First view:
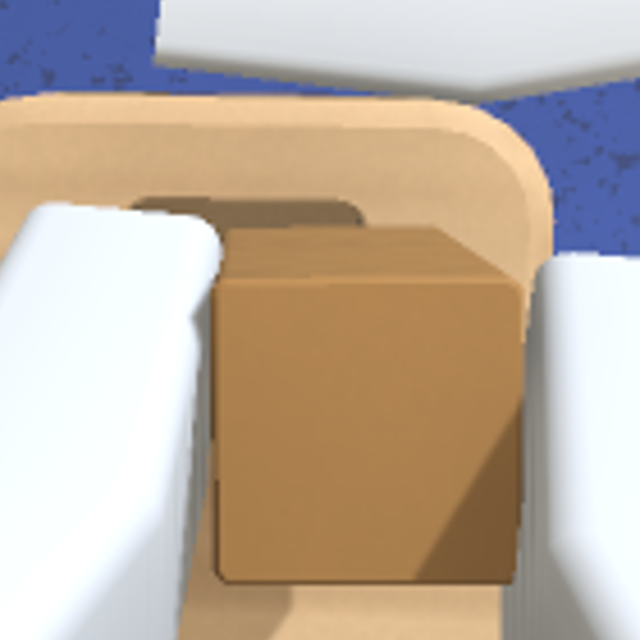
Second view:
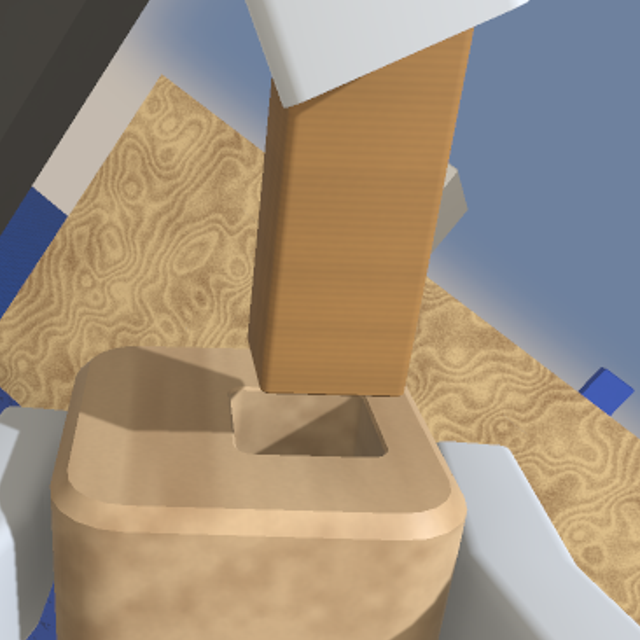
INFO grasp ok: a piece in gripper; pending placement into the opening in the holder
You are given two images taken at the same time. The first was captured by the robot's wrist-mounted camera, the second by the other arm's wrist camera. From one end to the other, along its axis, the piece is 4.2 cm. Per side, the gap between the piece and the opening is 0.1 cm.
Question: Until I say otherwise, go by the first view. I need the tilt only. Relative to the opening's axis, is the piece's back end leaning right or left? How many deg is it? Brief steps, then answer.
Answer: Tip at (332, 337)
30 mm back along its center line: (354, 398)
If it were straight, that would be at (346, 407)
The difference has a component of 8.1 px right
At about 20.1 px/mm, that's 8.1 / 20.1 = 0.4 mm
Its back end leans asin(0.4 / 30) = 1° that way, so its tip points left
Answer: right, 1°
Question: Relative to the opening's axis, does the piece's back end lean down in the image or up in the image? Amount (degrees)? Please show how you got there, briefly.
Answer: Tip at (332, 337)
30 mm back along its center line: (354, 398)
If it were straight, that would be at (346, 407)
The difference has a component of 9.1 px up in the image
At about 19.81 px/mm, that's 9.1 / 19.81 = 0.5 mm
Its back end leans asin(0.5 / 30) = 1° that way, so its tip points down in the image
Answer: up, 1°
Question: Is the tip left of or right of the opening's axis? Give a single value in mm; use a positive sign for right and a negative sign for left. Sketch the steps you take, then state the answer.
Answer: Tip at (332, 337), opening at (241, 322)
Gap along the axis ≈ 9.3 mm
Pushed straight in, it lands at (329, 321)
Its miss has a component of 87.5 px right
Scale that way ≈ 15.02 px/mm
Offset = 87.5 / 15.02 = 5.8 mm
Answer: 5.8
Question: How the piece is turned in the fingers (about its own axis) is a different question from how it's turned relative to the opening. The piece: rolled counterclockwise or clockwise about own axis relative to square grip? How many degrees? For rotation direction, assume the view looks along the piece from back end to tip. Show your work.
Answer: Across its tip, its midline runs from (220, 338) to (444, 336)
Square in the fingers, that would run from (221, 327) to (443, 348)
So it's rolled about 6° counterclockwise
Answer: counterclockwise, 6°
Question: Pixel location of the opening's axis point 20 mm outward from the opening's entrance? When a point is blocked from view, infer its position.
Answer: (236, 359)
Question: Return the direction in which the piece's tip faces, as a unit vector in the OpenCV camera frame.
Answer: [0.07, -0.07, 1.00]
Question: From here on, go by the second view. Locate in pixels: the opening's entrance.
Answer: (303, 419)
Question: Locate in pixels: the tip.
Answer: (320, 366)
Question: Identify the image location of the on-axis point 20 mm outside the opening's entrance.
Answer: (322, 247)
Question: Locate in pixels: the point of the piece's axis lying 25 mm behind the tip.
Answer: (356, 111)
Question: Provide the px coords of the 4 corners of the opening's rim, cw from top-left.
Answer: (229, 387), (361, 391), (388, 456), (237, 452)
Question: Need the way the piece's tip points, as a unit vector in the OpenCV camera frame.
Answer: [-0.03, 0.87, 0.49]
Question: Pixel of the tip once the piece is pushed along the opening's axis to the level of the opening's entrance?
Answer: (311, 444)
